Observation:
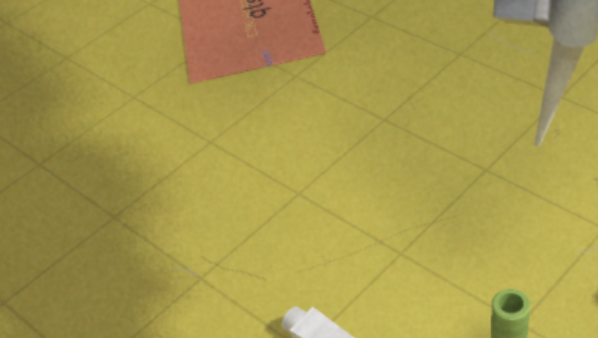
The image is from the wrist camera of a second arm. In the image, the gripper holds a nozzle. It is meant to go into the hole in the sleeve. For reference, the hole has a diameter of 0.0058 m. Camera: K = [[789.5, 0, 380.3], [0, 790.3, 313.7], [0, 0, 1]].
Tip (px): [537, 144]
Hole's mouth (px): [511, 303]
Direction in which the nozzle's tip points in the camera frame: [-0.04, 0.49, 0.87]
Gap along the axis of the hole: 48.9 mm
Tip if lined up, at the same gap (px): [520, 141]
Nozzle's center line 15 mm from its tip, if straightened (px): [542, 74]
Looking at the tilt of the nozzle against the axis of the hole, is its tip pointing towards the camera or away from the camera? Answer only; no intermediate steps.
Away
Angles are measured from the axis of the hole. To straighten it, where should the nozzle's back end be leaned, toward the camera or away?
It should be leaned away from the camera.
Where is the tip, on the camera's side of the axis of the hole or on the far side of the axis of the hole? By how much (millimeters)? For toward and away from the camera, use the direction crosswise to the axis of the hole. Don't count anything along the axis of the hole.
0.4 mm to the camera's side
